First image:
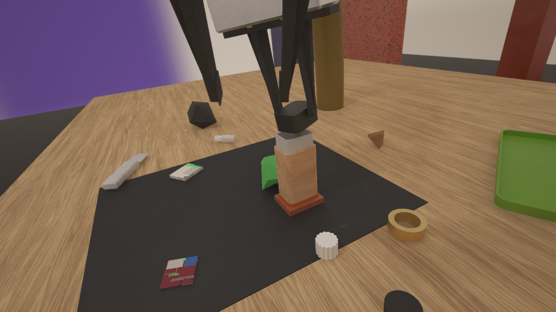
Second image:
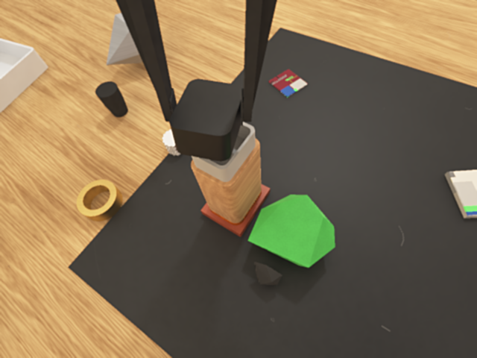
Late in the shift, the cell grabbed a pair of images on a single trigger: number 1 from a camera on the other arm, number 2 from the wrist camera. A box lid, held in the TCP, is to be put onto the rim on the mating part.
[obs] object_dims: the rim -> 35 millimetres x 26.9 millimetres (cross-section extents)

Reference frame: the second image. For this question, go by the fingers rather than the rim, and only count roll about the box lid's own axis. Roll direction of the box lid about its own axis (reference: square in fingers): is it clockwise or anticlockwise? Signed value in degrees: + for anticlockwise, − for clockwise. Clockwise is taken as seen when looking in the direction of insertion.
-13
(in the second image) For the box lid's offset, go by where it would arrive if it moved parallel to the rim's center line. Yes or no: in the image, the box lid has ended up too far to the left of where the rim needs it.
Yes
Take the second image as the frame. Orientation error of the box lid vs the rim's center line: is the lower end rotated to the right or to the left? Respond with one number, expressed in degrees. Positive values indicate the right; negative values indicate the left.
-7
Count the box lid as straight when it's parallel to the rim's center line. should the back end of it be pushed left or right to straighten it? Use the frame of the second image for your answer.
left
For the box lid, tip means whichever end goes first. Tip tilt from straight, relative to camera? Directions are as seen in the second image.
4° toward the camera.
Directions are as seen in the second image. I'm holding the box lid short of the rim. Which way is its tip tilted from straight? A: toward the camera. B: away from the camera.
A
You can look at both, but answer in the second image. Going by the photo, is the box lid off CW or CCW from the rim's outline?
It's off 21° CCW.
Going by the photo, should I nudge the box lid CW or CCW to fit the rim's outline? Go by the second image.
Nudge it 21° CW.
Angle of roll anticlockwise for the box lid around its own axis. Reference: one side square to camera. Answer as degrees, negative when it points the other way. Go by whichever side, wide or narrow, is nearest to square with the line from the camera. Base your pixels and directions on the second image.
-20
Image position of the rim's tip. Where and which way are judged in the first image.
(293, 133)
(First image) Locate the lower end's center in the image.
(298, 124)
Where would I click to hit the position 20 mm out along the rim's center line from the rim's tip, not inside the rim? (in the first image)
(292, 115)
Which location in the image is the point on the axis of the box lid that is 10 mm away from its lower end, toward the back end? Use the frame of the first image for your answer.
(296, 116)
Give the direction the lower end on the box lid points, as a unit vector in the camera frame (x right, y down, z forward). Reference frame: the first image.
[0.23, 0.85, 0.47]
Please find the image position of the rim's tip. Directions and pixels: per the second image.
(222, 139)
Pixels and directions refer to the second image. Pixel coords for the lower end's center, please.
(210, 131)
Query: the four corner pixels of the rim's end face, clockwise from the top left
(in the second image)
(220, 111), (257, 128), (224, 171), (186, 151)
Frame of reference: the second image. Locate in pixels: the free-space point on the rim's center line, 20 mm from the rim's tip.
(217, 117)
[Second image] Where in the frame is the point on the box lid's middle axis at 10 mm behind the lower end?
(209, 118)
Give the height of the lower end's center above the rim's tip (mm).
9.8 mm
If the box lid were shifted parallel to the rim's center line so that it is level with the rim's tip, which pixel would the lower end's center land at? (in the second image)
(213, 142)
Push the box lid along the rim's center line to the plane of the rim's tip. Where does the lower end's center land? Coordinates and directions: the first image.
(298, 133)
